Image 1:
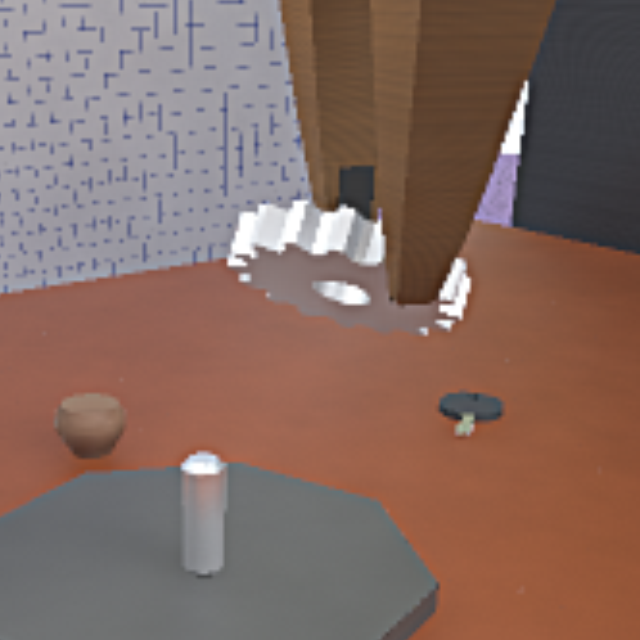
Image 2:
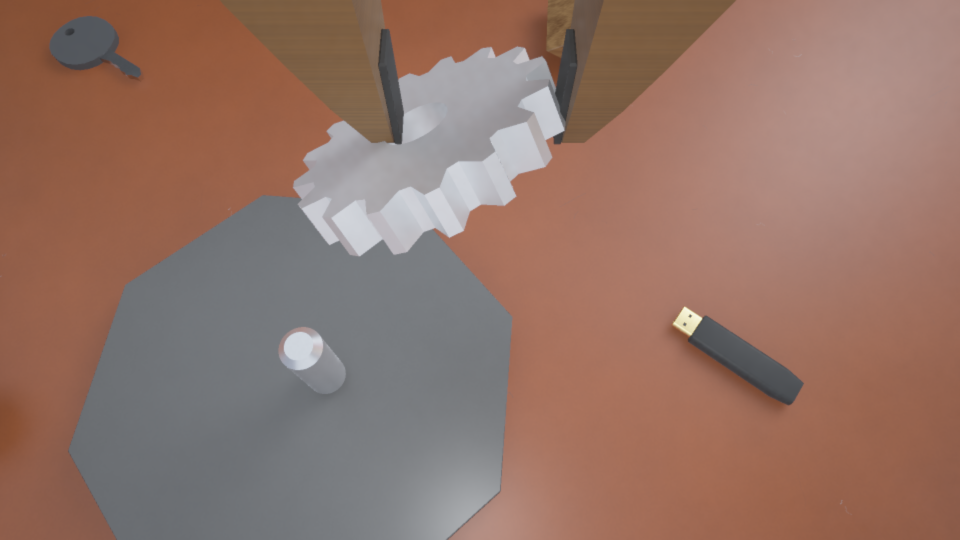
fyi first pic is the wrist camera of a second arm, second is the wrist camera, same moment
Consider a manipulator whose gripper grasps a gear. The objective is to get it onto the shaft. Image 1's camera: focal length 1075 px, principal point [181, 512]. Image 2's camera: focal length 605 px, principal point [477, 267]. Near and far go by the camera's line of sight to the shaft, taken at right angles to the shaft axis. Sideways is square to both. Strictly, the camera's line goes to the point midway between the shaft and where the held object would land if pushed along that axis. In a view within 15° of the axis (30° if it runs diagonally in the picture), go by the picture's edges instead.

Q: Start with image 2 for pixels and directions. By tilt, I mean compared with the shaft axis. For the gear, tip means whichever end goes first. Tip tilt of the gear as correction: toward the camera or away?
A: As correction, the tip should be tilted 33° away from the camera.
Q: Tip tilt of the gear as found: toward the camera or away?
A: As found, the tip is tilted 33° toward the camera.
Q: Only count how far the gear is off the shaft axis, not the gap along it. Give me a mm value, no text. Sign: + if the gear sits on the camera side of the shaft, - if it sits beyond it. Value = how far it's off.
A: -2.0
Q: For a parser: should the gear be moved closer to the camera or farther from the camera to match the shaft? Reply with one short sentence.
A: It should be moved closer to the camera.
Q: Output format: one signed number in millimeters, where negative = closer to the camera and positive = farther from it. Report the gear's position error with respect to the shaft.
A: 2.0
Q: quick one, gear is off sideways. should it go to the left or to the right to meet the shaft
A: to the left
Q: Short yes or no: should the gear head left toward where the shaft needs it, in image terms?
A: Yes
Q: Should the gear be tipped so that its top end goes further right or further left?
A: right
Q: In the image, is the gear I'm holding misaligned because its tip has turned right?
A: Yes
